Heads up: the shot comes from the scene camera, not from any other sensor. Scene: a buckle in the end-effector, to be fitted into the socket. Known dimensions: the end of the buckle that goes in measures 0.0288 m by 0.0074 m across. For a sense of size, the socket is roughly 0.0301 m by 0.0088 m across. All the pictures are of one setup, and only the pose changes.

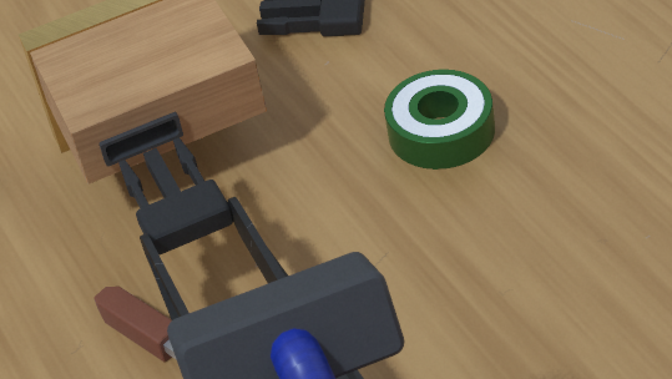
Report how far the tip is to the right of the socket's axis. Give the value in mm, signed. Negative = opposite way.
0
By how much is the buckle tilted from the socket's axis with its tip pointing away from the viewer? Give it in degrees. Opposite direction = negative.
0.0
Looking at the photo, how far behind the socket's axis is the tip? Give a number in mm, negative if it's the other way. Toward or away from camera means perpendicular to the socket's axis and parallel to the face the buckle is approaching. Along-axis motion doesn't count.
0
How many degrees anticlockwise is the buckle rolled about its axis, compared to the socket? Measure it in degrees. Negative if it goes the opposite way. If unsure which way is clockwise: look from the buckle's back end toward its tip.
0.0
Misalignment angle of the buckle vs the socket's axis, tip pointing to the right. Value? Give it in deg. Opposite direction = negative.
0.0
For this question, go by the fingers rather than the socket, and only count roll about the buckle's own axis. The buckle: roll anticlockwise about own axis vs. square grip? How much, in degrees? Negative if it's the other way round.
0.0
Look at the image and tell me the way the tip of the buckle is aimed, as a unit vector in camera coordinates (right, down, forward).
[-0.38, -0.56, 0.73]

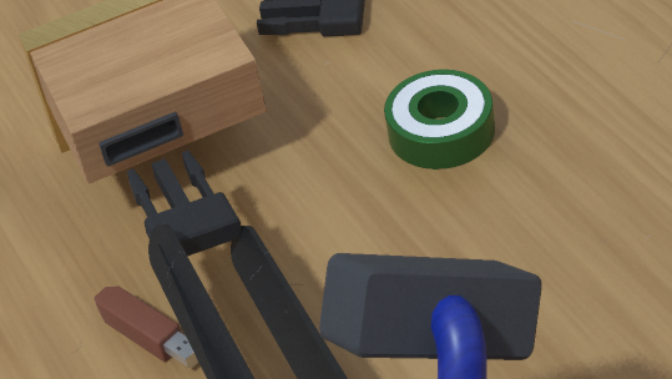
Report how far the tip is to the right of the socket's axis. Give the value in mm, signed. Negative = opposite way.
+1
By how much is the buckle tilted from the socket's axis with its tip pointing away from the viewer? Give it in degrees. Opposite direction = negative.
+0.2
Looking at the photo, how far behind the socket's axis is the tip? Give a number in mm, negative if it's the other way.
+6
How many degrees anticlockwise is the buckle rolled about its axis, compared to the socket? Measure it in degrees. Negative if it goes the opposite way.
-5.1
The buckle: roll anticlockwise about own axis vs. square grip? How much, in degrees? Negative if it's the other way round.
+25.1
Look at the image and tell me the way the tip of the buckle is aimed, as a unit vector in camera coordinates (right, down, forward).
[-0.38, -0.56, 0.74]
